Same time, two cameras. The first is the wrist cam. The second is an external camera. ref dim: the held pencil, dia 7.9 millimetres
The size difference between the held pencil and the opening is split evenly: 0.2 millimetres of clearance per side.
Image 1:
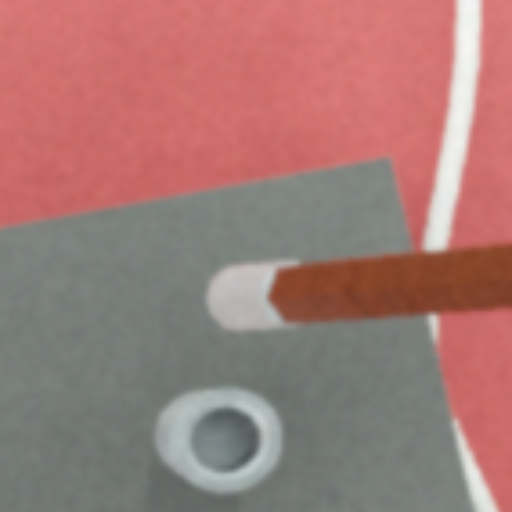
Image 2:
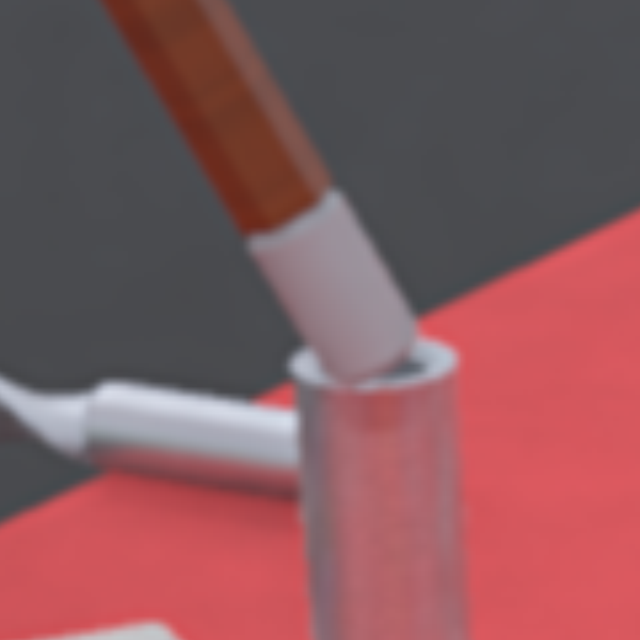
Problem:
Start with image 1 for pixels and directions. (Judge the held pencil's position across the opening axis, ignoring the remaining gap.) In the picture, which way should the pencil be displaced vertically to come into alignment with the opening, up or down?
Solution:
Down

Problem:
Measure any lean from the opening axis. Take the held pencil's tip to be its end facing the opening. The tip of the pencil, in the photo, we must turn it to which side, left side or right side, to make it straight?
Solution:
right
